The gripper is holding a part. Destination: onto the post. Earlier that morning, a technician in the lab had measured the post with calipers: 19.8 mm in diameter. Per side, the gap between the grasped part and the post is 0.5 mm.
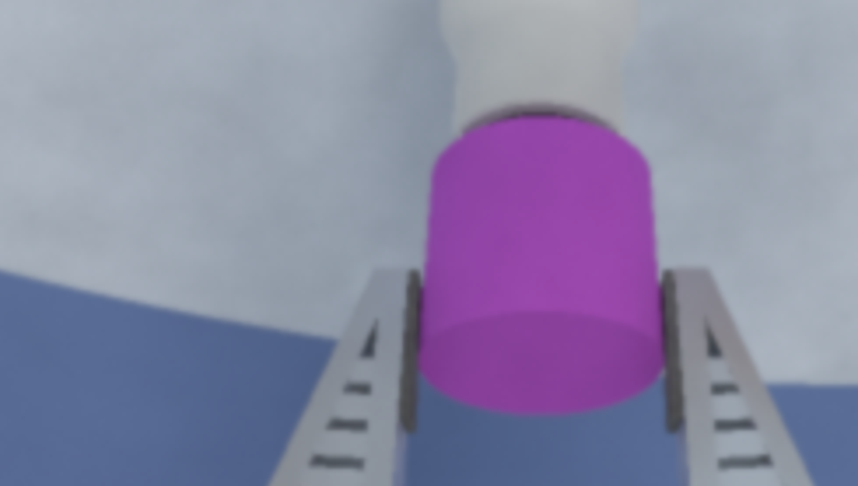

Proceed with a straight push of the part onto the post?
Yes. It's lined up and straight, so guide it straight on.
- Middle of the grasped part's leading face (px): (541, 181)
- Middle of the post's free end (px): (539, 155)
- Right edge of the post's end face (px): (627, 154)
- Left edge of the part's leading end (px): (431, 180)
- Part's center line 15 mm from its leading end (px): (541, 297)
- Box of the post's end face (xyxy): [452, 101, 626, 203]
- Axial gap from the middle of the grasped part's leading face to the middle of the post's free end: 3.4 mm
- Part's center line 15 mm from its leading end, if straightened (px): (541, 296)
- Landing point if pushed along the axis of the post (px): (541, 157)
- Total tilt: 0°
